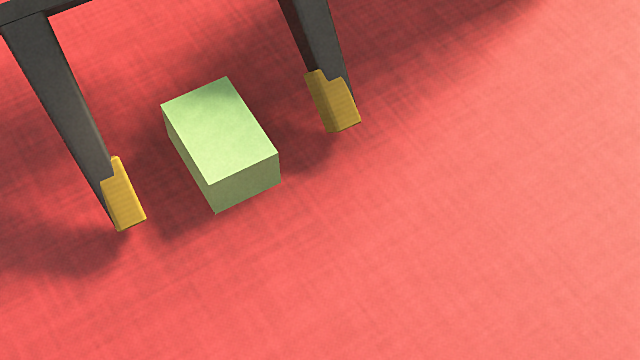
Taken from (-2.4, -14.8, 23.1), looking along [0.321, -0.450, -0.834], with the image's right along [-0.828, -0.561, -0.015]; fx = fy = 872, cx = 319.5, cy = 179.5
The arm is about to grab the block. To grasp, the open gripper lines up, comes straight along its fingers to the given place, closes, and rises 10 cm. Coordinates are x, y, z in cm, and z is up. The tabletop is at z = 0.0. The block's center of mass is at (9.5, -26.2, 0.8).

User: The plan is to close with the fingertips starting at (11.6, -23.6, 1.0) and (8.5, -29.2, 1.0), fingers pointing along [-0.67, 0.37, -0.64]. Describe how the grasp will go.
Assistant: It's held firmly, and lifts cleanly.
